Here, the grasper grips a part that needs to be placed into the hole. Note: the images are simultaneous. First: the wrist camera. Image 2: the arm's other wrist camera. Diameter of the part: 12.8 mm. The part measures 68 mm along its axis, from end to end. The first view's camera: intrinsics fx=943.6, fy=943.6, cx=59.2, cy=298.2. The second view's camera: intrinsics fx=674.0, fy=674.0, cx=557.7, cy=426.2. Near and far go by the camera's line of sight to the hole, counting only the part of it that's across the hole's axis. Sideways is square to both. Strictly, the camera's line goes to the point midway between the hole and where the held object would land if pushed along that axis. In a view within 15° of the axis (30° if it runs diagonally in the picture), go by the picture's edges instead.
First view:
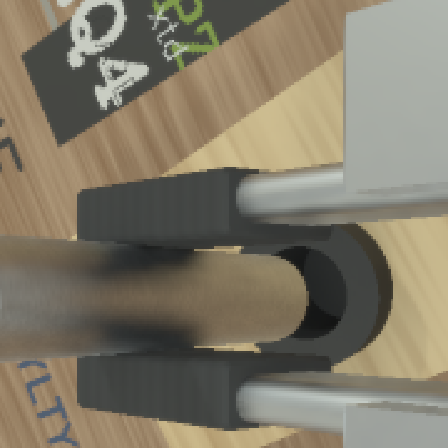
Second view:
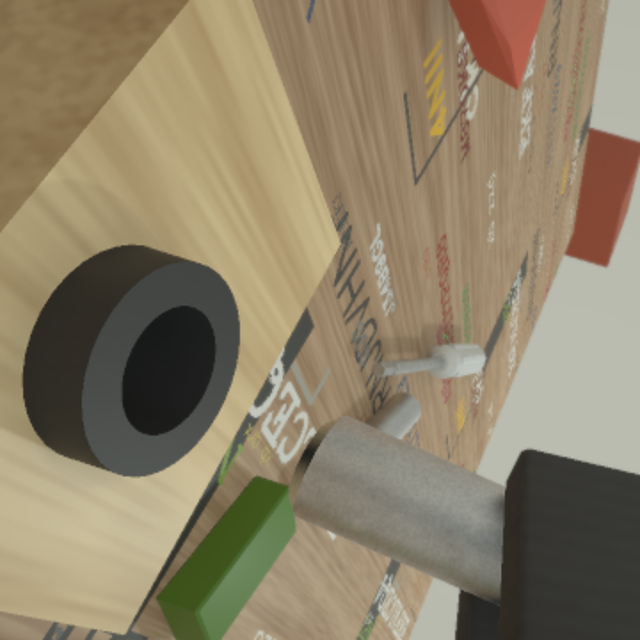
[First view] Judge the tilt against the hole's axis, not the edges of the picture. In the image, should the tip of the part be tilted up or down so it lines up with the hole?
up

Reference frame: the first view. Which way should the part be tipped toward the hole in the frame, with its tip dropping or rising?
rising

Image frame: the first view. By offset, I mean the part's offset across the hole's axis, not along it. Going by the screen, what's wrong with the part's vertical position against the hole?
It's high

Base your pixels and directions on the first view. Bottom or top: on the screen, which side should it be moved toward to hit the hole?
bottom

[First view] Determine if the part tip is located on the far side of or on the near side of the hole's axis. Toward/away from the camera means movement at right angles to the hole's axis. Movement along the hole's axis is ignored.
near side
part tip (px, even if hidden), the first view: (271, 298)
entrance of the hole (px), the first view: (301, 293)
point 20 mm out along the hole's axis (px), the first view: (246, 315)
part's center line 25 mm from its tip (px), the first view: (182, 298)
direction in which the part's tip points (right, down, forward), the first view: [0.63, 0.00, 0.78]
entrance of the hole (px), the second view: (172, 371)
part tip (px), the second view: (311, 460)
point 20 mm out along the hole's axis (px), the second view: (330, 422)
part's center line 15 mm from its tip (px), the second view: (431, 513)
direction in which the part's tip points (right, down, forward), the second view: [-0.91, -0.42, -0.06]
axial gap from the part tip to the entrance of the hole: 20 mm
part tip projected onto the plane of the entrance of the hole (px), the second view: (153, 408)
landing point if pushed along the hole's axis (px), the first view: (323, 277)
